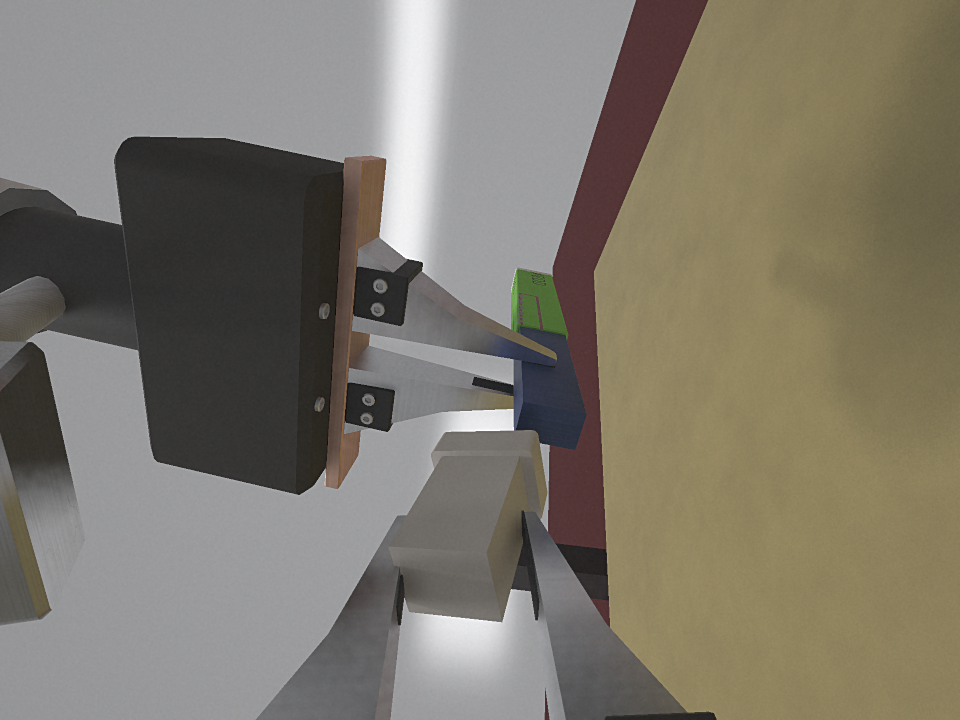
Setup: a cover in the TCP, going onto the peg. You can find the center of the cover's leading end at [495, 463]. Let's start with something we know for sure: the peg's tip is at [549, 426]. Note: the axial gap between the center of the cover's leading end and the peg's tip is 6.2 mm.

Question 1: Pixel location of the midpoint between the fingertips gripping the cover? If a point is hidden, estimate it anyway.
[466, 520]
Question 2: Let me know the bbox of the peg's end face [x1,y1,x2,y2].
[513, 401, 586, 450]
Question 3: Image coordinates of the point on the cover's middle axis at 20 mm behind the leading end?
[476, 507]
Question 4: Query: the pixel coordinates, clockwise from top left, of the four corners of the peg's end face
[523, 401], [586, 414], [575, 450], [513, 438]
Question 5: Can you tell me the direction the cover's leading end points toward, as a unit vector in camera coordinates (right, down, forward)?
[0.27, -0.39, 0.88]
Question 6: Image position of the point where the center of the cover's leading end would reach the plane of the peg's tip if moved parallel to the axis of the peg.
[495, 451]
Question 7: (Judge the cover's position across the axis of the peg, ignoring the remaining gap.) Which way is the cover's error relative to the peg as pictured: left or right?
Left
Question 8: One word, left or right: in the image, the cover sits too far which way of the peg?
left
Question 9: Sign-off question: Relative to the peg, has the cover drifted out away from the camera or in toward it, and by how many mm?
Out away from the camera, 8.8 mm
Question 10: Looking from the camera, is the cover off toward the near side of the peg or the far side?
Far side
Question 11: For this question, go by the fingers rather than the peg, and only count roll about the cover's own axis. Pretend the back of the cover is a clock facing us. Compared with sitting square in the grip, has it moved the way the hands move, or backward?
It has moved backward, 11°.
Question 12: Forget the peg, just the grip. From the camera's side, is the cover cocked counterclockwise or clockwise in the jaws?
counterclockwise
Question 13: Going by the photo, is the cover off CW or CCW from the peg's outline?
It's off 22° CCW.
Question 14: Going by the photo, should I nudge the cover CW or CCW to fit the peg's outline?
Nudge it 22° CW.
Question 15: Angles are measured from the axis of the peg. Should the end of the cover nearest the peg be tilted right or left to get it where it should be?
left
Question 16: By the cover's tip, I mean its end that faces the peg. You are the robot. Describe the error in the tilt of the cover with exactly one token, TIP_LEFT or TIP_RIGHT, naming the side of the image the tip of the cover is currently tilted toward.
TIP_RIGHT
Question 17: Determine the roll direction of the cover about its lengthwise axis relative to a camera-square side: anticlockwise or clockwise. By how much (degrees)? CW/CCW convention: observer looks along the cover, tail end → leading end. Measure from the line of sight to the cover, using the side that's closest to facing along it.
Anticlockwise, 28 degrees
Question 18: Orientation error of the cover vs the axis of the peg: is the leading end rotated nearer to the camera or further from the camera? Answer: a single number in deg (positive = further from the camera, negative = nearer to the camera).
2
